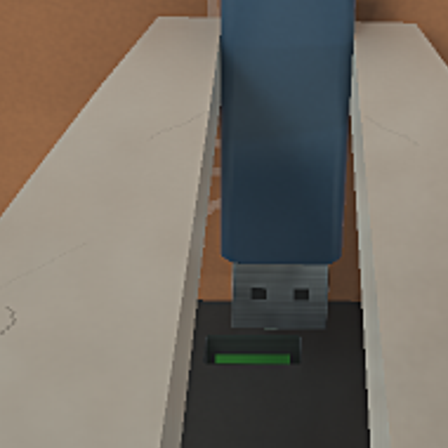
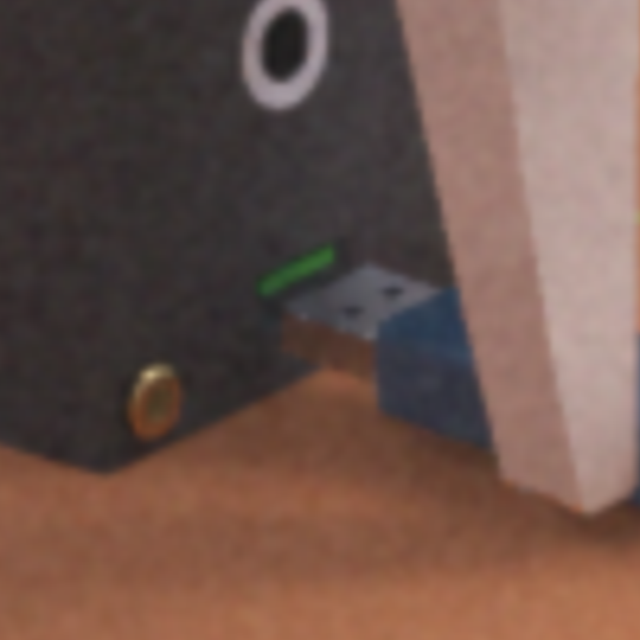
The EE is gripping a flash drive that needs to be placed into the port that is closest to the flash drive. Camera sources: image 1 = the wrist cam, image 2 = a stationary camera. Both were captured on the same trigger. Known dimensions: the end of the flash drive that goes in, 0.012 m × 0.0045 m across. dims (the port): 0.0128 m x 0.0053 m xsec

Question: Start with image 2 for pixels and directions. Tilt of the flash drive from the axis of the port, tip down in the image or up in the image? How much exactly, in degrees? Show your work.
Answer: Tip at (325, 308)
10 mm back along its center line: (409, 337)
If it were straight, that would be at (410, 331)
The difference has a component of 6.5 px down in the image
At about 11.27 px/mm, that's 6.5 / 11.27 = 0.6 mm
Its tail end leans asin(0.6 / 10) = 3° that way, so its tip points up in the image
=> 3° up
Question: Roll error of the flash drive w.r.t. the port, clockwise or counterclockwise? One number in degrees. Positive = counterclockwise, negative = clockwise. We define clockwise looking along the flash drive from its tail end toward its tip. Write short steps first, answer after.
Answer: Across its tip, its midline runs from (324, 285) to (326, 330)
Matched to the port, that would run from (324, 285) to (326, 330)
So it's rolled about 0°
=> 0
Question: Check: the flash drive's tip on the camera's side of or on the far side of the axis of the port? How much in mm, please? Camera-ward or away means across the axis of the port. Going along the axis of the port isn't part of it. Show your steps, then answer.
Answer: Image 2: tip at (325, 308), port at (304, 282)
Image 1: tip at (279, 318), port at (253, 349)
Let g be the gap along the axis, d the offset away from image 2's camera, and s the offset downward in image 2
s ≈ 1.8 mm
In image 2 it looks 2.3 mm out along the axis: 0.77 g + 0.64 d = 2.3
In image 1 it looks 3.4 mm across the axis (right is positive): -0.86 d + 0.52 s = 3.4
Solving: g = 5.4 mm, d = -2.9 mm
=> 2.9 mm to the camera's side
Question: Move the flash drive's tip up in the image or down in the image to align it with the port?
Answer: Up
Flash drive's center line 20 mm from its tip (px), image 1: (283, 188)
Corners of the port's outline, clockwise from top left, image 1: (205, 334), (302, 335), (302, 364), (202, 364)
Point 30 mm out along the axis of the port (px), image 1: (252, 163)
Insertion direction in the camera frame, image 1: [-0.03, 0.86, 0.50]
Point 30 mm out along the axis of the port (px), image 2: (561, 351)
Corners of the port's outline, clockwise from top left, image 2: (255, 277), (349, 232), (353, 286), (260, 332)
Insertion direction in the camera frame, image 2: [-0.67, -0.13, 0.73]
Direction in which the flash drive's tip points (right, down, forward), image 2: [-0.67, -0.19, 0.72]
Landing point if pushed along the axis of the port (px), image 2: (280, 295)
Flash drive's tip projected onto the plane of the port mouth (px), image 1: (279, 348)
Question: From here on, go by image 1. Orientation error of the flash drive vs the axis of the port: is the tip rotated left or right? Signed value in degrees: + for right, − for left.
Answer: -1
